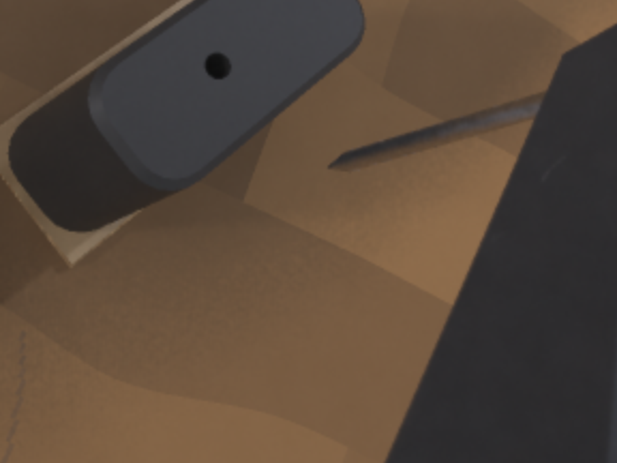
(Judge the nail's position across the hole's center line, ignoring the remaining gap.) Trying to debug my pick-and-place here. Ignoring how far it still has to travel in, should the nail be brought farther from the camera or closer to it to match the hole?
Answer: Closer
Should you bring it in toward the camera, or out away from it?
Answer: In toward the camera
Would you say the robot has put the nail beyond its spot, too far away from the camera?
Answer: Yes
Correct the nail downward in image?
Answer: No
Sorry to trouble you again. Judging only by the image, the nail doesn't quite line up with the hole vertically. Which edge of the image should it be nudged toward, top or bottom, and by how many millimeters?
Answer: Top, 19.7 mm
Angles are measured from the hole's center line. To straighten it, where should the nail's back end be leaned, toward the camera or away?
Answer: It should be leaned toward the camera.
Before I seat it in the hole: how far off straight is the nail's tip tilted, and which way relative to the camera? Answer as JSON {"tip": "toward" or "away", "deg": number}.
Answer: {"tip": "toward", "deg": 9.7}
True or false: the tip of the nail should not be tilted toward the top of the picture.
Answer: True
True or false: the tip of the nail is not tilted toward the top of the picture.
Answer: False
